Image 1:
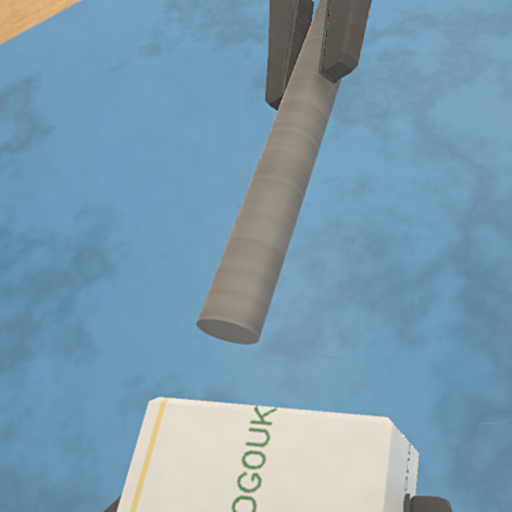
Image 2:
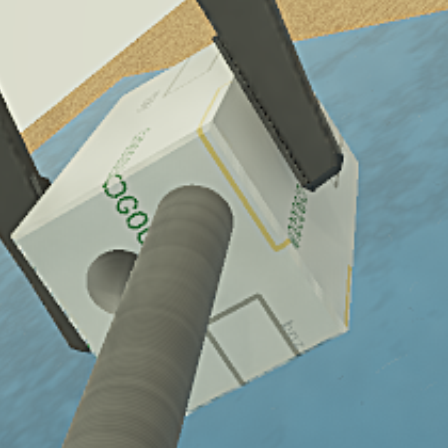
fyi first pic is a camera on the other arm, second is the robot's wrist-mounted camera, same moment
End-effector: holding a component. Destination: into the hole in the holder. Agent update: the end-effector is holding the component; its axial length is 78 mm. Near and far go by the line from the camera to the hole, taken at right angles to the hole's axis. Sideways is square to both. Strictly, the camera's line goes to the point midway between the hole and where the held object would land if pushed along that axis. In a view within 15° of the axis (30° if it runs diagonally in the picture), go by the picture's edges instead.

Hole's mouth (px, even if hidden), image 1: x=339, y=425
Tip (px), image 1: x=227, y=332
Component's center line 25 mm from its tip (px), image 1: x=275, y=196
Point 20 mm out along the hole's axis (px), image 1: x=358, y=295
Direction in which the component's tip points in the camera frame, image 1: [-0.17, 0.85, -0.51]
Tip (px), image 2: x=194, y=220
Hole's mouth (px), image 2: x=121, y=283
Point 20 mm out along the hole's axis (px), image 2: x=81, y=362
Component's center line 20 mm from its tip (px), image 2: x=162, y=317
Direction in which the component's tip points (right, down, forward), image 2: [0.06, -0.34, 0.94]
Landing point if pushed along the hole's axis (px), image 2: x=208, y=186
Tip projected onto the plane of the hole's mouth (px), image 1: x=209, y=408
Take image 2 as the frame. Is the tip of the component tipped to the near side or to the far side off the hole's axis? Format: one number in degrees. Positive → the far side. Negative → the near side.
-6
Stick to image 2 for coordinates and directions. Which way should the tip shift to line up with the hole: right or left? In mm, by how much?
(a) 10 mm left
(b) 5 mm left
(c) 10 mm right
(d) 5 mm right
b
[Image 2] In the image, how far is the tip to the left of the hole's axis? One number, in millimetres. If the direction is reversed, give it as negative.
-5
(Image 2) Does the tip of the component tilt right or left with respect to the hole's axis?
Left
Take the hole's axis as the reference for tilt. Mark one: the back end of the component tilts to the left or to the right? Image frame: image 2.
right
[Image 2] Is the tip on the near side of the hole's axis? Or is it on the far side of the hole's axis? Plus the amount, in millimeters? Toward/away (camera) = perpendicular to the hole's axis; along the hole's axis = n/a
Near side, 18 mm
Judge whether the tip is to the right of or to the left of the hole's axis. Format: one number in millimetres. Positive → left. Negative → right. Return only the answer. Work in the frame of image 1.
18
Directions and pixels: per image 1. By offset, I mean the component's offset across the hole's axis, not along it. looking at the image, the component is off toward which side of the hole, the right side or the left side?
the left side
